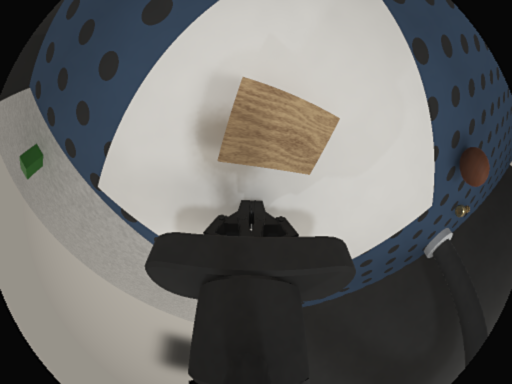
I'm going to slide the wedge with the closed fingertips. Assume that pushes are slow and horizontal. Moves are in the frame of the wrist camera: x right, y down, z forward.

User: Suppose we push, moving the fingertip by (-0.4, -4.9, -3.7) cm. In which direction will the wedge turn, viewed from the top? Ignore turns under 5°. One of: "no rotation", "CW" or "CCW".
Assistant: CW
